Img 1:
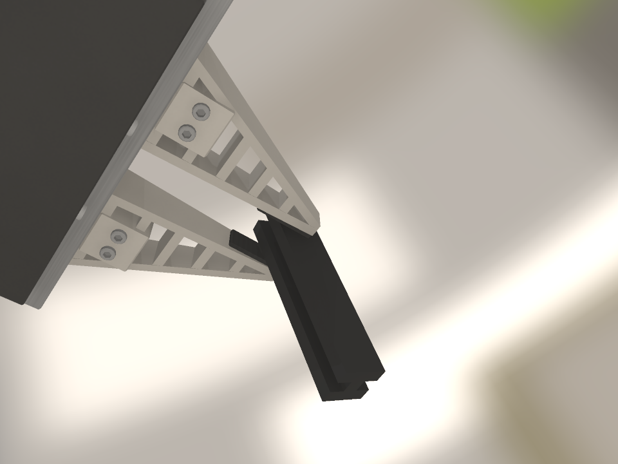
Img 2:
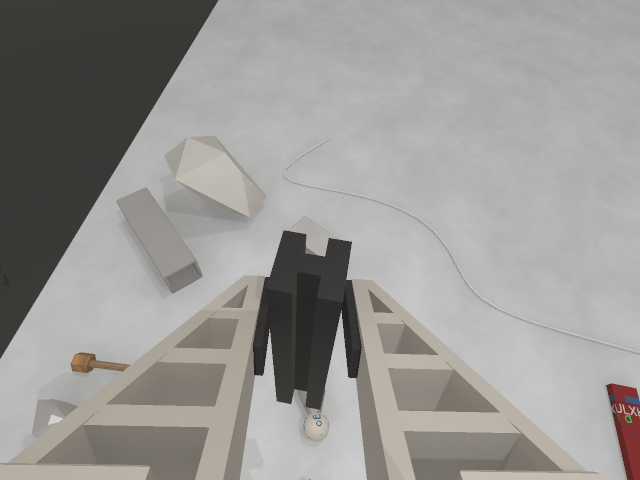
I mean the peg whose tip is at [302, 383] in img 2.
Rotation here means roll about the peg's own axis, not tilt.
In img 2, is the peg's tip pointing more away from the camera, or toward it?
Away
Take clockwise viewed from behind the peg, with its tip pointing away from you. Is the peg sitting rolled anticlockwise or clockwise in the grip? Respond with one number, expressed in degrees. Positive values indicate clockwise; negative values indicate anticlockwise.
+9
